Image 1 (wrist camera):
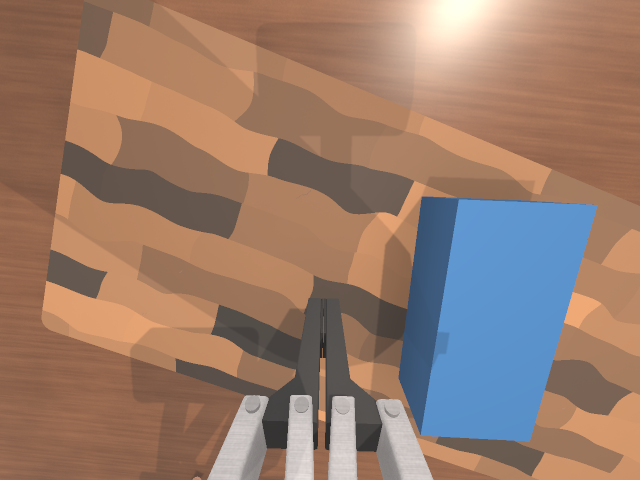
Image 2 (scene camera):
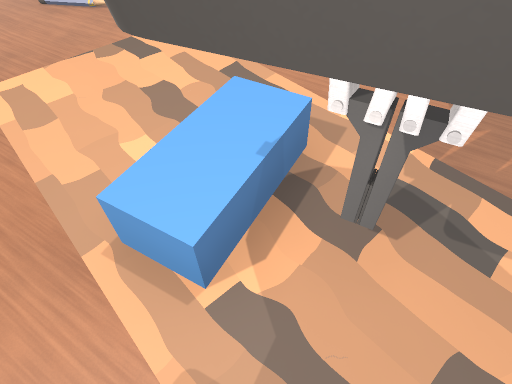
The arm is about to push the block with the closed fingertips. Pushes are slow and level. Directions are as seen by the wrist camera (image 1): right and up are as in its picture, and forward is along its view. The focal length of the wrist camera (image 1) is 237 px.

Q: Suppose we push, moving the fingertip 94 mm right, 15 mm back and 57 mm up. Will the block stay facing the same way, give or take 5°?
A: No.
